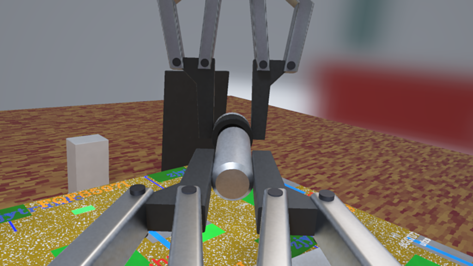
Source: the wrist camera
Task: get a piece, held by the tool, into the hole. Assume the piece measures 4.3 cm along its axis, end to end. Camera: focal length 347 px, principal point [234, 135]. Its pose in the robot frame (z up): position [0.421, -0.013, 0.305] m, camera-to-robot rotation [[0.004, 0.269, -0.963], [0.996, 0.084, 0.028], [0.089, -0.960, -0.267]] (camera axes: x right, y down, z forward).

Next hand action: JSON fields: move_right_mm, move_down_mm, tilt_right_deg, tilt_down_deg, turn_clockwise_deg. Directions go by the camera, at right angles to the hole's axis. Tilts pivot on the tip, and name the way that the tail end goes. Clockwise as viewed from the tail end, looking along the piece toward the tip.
{"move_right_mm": -0.6, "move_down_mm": 1.9, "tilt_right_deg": 1, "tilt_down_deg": -8, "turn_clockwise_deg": 0}
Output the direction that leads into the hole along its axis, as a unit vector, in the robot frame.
[-1.00, 0.00, -0.08]
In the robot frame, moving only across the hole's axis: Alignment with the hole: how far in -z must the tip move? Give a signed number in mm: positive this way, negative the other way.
2
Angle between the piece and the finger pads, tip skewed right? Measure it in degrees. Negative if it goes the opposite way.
0.0
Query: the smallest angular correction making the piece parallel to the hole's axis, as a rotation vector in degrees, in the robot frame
[0, -9, 0]
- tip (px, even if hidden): [233, 141]
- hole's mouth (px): [232, 138]
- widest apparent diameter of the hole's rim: 30 px
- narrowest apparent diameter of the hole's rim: 30 px
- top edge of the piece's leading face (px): [233, 129]
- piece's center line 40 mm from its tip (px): [232, 180]
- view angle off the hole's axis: 11.5°
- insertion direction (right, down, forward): [-0.01, -0.19, 0.98]
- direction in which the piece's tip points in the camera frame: [0.01, -0.33, 0.94]
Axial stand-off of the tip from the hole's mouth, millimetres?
Can't tell exactly when looking along the axis: roughly 11 to 30 mm. A side view would help.
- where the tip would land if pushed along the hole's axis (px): [233, 135]
